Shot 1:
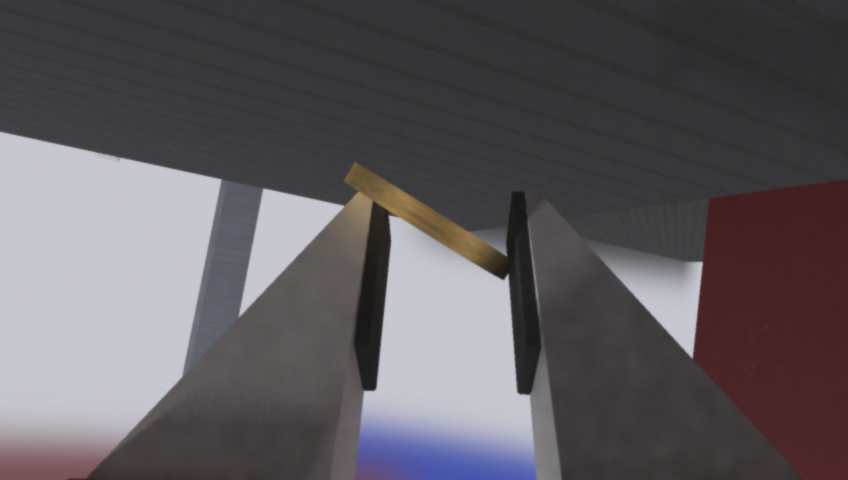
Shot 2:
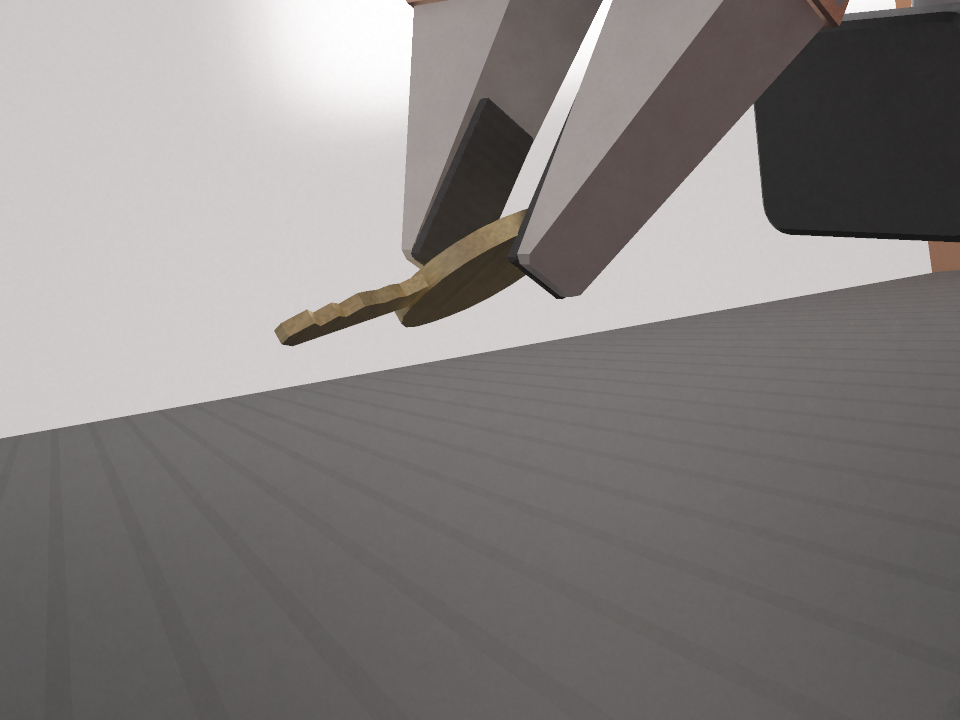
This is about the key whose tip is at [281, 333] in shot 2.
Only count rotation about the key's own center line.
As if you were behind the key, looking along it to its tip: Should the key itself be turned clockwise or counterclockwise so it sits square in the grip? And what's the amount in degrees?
31° counterclockwise
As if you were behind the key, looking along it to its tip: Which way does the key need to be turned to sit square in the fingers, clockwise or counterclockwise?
counterclockwise
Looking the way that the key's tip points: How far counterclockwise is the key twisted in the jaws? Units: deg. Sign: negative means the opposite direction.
-31
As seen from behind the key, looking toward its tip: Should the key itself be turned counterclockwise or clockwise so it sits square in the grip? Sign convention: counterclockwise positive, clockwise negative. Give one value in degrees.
31
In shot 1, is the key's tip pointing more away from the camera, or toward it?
away
